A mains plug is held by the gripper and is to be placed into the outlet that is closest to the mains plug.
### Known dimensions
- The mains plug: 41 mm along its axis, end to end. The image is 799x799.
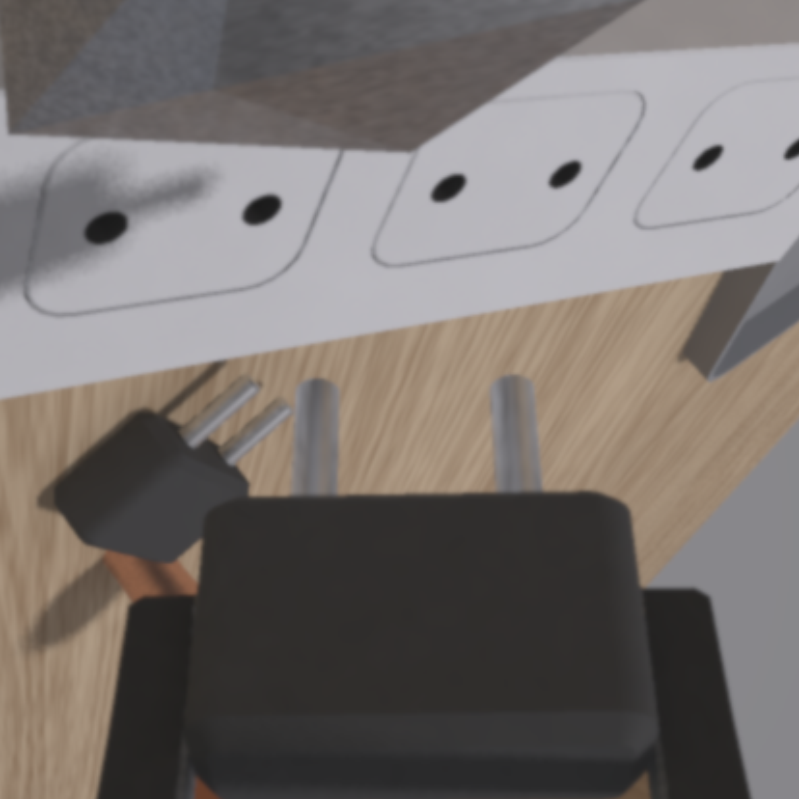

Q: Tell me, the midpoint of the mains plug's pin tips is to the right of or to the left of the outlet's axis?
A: right
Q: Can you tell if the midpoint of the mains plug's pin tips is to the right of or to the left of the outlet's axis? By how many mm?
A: right, 12.3 mm
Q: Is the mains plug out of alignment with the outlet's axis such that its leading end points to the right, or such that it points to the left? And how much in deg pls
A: right, 22 degrees
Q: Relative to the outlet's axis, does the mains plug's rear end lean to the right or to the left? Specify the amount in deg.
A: left, 22 degrees
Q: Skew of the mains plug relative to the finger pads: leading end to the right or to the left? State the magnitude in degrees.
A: 0 degrees
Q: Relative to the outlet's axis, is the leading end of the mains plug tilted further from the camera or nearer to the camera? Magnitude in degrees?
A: further, 18 degrees
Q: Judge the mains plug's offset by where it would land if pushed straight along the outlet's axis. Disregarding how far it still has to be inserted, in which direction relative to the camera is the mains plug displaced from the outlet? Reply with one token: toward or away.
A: toward
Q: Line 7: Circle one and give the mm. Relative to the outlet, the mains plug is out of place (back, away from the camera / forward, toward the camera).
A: Forward, toward the camera, 5.0 mm
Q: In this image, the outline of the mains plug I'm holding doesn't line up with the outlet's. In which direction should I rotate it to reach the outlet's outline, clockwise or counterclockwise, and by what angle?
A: Clockwise, 21°.
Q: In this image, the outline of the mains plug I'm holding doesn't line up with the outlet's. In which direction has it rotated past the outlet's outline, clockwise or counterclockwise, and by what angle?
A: Counterclockwise, 21°.
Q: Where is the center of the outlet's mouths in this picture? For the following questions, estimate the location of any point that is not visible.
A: (186, 218)
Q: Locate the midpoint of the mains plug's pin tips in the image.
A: (414, 387)
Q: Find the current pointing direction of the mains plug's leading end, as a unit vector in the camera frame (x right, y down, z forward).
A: [0.00, -0.82, 0.57]
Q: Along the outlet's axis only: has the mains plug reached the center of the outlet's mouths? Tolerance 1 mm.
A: no
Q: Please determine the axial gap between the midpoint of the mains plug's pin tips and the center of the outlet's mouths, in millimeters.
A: 34.2 mm
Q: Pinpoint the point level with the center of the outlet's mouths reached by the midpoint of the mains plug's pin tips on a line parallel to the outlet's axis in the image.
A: (271, 138)
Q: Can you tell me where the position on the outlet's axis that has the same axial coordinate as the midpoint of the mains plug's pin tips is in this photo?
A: (317, 466)
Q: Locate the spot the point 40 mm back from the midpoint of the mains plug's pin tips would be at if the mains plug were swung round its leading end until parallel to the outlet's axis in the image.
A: (620, 745)
